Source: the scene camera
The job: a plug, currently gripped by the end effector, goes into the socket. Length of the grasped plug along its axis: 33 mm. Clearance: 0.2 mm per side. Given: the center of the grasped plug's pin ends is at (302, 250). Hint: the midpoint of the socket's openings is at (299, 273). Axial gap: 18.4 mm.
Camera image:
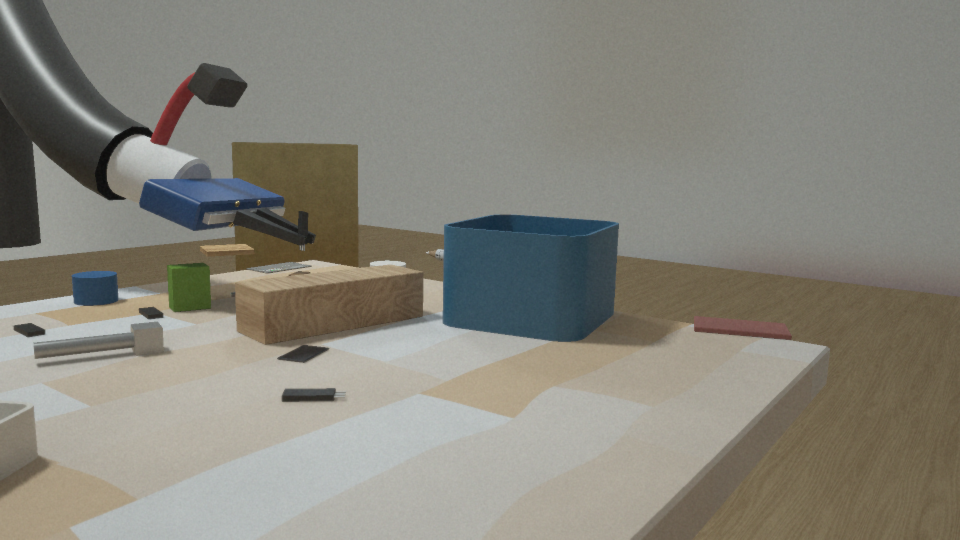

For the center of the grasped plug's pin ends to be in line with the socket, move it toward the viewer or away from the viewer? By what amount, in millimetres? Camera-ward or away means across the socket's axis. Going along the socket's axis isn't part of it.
Unclear from this view: probably between 18.0 mm toward and 2.0 mm away. A closer look or another angle would help.
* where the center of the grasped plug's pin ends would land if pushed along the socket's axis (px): (302, 271)
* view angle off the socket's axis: 79.8 degrees
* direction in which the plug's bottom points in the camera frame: [-0.01, 1.00, -0.06]
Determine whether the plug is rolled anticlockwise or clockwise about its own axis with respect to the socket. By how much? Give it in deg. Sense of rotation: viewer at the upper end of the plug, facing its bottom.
Hard to tell from this view: somewhere between 39.0 degrees clockwise and 5.0 degrees anticlockwise. A closer look or another angle would help.
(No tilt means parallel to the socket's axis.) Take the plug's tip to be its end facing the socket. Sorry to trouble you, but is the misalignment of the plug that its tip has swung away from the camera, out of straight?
No
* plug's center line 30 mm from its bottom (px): (303, 215)
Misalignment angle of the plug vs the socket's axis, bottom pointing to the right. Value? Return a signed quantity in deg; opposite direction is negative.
-2.6
